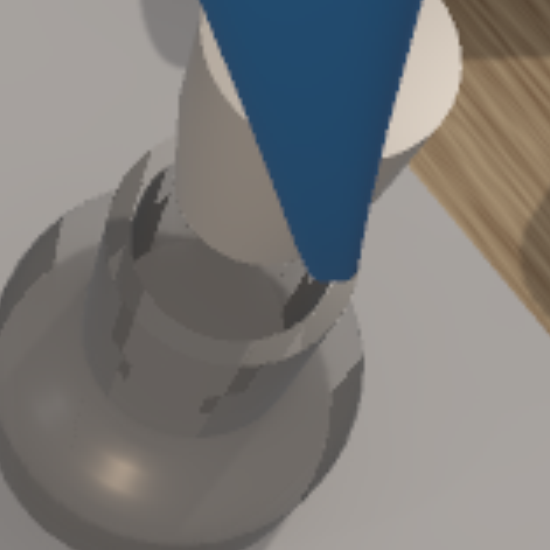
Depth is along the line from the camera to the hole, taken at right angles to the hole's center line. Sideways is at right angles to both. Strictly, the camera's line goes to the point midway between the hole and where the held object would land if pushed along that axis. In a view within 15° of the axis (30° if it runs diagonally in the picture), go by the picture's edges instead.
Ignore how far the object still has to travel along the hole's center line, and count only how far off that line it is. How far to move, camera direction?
1 mm toward the camera.
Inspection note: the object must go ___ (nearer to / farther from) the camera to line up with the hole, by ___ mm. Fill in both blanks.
Nearer to, 1 mm
